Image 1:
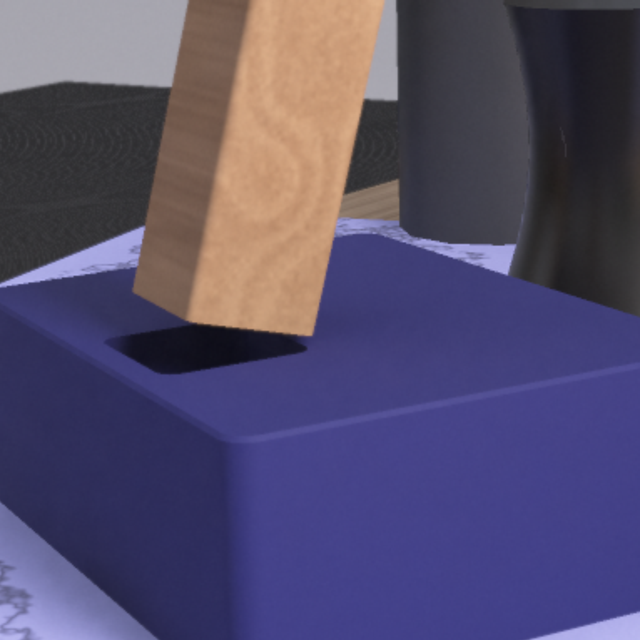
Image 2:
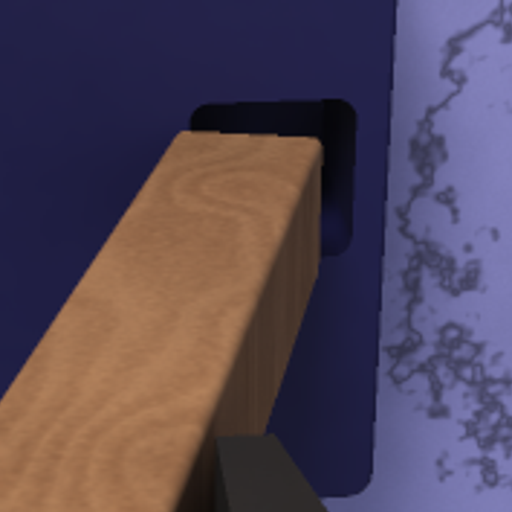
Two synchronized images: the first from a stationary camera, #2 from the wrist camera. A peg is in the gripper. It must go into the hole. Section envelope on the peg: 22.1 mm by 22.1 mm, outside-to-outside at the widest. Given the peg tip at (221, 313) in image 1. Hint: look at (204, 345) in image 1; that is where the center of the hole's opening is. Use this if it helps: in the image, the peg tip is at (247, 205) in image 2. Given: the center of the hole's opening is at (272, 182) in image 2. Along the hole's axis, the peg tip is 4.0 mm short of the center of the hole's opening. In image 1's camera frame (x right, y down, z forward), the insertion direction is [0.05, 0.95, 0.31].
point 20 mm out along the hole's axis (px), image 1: (198, 217)
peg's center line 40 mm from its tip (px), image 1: (273, 54)
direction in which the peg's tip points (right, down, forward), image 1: [-0.19, 0.96, 0.23]
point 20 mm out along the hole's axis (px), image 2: (286, 233)
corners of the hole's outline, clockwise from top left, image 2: (188, 104), (357, 98), (351, 255), (191, 261)
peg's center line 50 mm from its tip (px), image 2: (179, 348)
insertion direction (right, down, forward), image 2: [-0.05, -0.51, 0.86]
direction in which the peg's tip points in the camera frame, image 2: [0.21, -0.49, 0.85]
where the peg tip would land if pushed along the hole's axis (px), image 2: (245, 196)
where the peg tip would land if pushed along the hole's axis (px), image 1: (222, 338)

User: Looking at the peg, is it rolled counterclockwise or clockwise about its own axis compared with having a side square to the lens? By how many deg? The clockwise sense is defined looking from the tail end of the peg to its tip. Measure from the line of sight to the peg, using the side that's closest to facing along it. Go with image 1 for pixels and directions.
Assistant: counterclockwise, 28 degrees

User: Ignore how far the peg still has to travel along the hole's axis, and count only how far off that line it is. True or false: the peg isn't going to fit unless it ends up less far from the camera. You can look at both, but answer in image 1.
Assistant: True

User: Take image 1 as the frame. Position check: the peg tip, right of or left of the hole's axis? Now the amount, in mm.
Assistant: right, 2.9 mm

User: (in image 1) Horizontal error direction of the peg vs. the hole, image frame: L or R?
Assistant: R

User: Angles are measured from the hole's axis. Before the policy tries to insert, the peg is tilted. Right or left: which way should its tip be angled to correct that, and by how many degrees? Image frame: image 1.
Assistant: Right, 14 degrees
